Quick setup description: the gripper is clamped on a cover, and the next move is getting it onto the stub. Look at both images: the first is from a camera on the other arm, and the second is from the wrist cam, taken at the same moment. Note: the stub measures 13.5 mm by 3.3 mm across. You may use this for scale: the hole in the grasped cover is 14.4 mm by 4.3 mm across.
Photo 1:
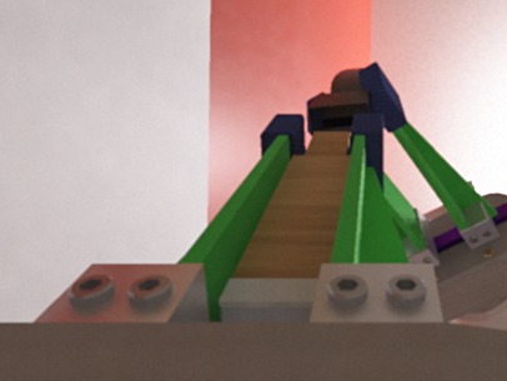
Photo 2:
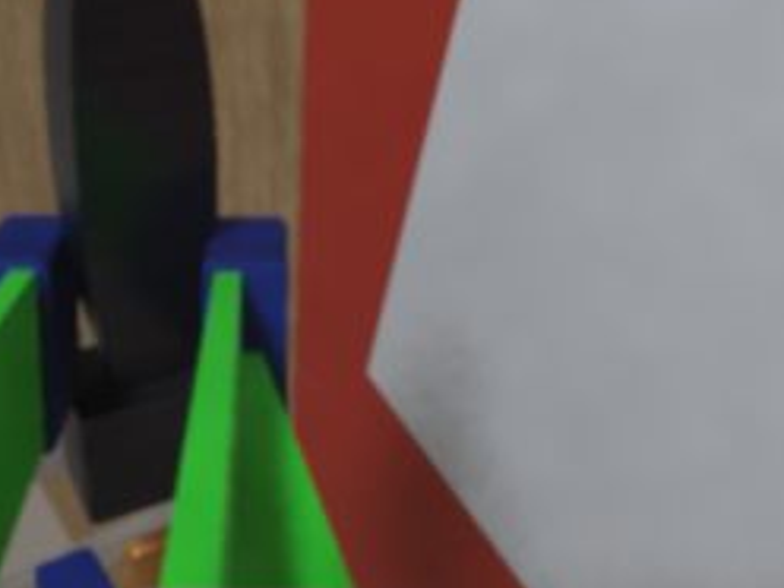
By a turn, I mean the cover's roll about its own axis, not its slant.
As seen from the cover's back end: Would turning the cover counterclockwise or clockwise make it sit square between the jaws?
Clockwise
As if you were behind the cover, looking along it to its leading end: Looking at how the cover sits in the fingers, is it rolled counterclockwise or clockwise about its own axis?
Counterclockwise
